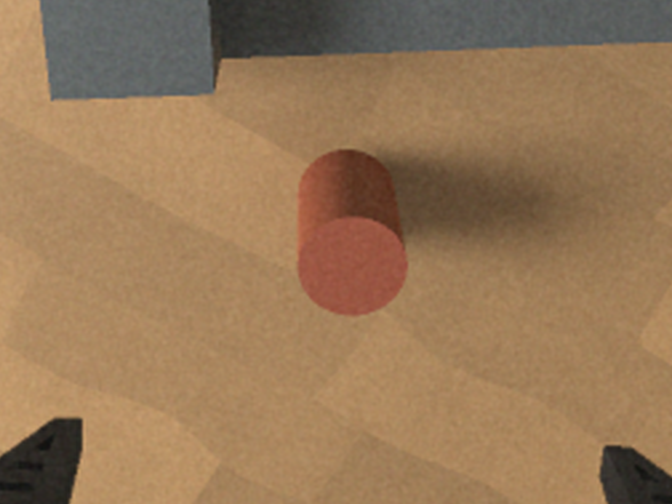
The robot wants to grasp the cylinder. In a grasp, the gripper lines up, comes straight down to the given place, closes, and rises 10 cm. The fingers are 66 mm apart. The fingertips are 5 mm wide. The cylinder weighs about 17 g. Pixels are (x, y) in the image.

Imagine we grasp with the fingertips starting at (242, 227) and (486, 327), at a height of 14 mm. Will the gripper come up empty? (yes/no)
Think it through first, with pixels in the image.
Way in: clear.
The fingers overlap it by 27 mm from their tips.
They only catch its edge, so the first finger pushes it aside.
Answer: yes
